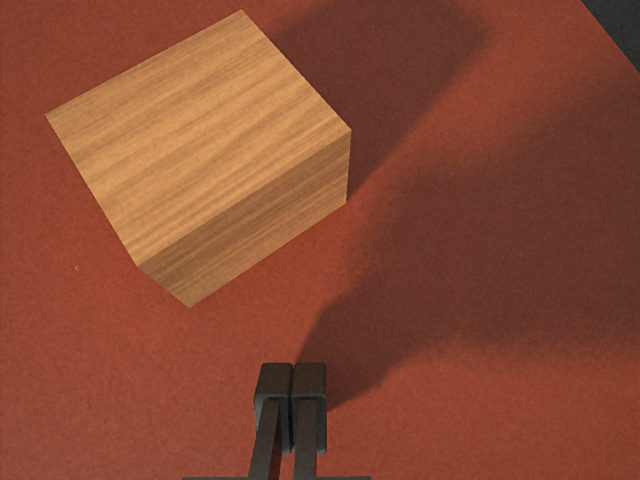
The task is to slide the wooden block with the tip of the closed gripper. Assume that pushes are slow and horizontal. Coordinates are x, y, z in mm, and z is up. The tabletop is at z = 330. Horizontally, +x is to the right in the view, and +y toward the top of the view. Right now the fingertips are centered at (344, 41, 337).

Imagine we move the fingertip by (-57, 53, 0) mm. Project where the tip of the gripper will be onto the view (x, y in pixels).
(129, 226)

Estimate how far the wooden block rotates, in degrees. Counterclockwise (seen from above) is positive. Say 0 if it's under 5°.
-45
